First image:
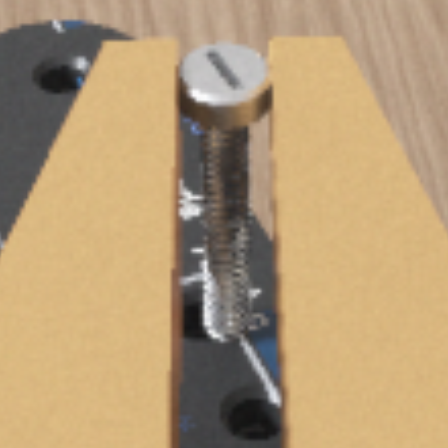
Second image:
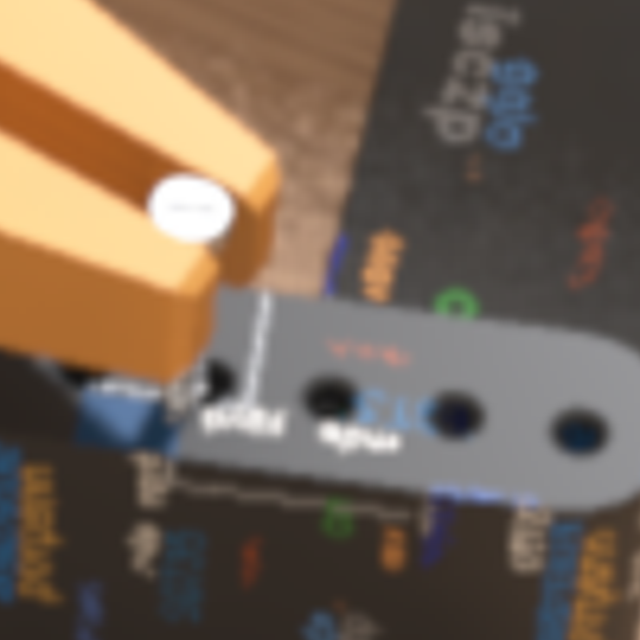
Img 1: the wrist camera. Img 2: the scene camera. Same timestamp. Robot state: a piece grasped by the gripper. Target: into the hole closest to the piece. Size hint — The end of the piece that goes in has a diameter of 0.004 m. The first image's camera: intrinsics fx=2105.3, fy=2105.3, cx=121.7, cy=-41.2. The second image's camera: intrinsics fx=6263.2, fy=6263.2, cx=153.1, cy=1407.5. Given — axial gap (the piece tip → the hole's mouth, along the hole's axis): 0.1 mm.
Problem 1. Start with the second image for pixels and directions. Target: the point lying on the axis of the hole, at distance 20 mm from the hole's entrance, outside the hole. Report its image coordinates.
(214, 251)
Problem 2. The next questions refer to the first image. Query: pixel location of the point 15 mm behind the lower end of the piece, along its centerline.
(226, 193)
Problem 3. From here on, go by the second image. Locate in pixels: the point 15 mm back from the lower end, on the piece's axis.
(185, 294)
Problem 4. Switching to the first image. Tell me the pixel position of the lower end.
(228, 326)
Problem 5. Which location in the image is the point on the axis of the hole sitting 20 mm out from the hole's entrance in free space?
(195, 135)
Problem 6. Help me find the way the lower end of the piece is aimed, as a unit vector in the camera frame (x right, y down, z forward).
[0.04, 0.82, 0.57]
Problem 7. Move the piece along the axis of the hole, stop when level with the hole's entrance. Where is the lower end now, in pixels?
(228, 327)
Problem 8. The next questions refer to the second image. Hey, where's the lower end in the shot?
(180, 391)
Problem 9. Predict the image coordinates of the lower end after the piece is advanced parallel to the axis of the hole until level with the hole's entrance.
(180, 392)
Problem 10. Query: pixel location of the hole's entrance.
(206, 382)
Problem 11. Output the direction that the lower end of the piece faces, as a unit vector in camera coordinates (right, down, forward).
[-0.03, 0.48, 0.88]
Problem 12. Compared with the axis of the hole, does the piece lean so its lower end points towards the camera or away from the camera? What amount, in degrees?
0 degrees
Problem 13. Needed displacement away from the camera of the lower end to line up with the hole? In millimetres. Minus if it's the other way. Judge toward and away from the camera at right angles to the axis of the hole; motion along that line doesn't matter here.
1.4
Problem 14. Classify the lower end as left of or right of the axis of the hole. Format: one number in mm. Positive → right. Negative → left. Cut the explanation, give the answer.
-2.5
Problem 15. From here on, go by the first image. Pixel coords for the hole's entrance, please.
(200, 314)
